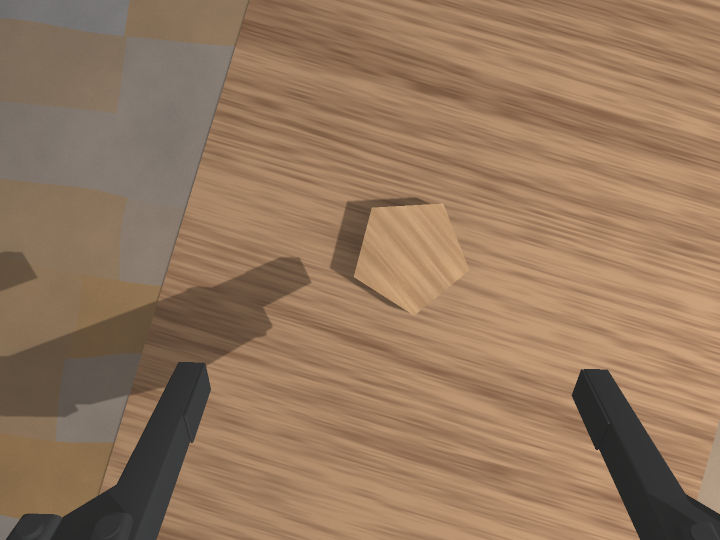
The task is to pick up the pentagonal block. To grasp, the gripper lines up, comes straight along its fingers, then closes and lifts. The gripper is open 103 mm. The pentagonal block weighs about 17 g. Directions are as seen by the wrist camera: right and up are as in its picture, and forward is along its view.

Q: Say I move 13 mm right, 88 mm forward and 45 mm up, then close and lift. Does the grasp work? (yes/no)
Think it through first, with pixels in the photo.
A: Open fingertips: (295, 237) and (521, 241)
Their height above the table: 22 mm
Way in: clear.
Between the pads: nothing. They close 5 mm short of it.
Answer: no

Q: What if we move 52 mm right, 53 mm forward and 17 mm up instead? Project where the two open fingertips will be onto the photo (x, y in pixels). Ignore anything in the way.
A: (385, 302) and (652, 307)

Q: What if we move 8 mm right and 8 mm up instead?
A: (237, 346) and (604, 353)
